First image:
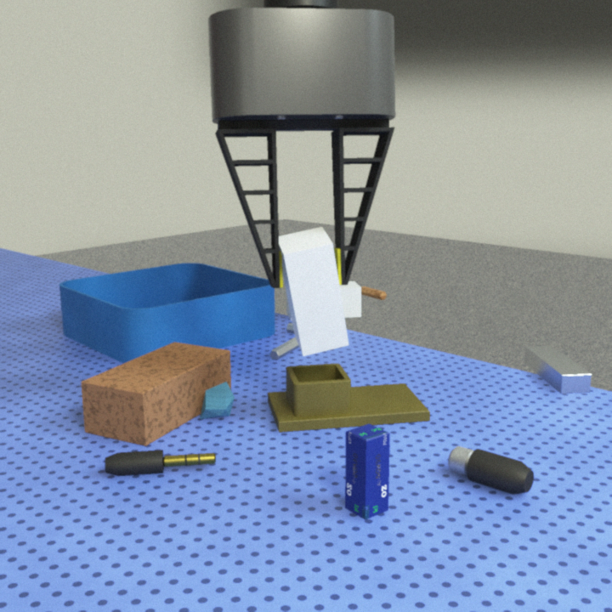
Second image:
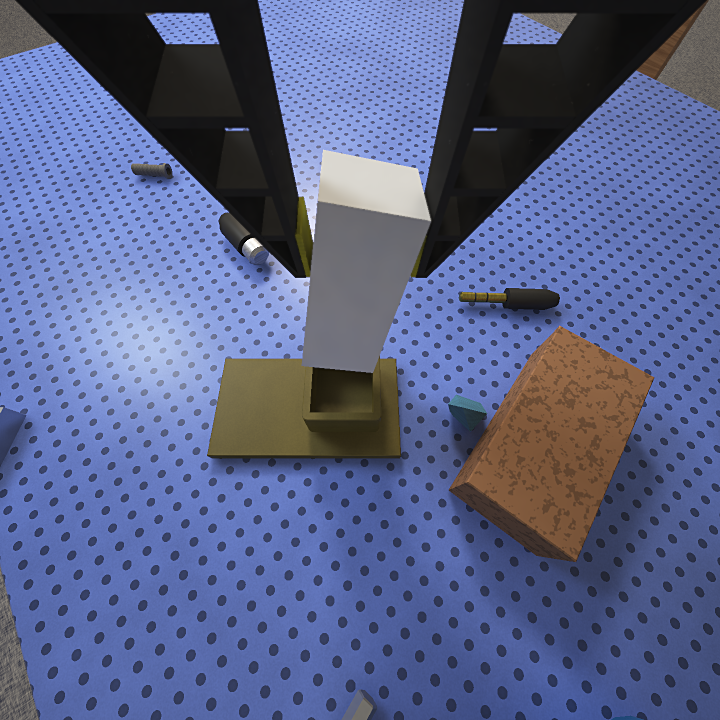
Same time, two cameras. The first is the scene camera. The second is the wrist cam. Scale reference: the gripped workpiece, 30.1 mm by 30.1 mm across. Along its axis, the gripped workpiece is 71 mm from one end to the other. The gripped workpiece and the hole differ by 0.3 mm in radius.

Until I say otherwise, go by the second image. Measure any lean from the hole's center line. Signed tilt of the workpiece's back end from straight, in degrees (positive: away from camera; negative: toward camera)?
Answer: +10°
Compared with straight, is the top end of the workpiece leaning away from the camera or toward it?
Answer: Away
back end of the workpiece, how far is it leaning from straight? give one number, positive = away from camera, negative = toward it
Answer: +10°
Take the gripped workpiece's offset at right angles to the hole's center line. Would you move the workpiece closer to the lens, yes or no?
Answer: Yes
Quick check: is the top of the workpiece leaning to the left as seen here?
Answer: No.
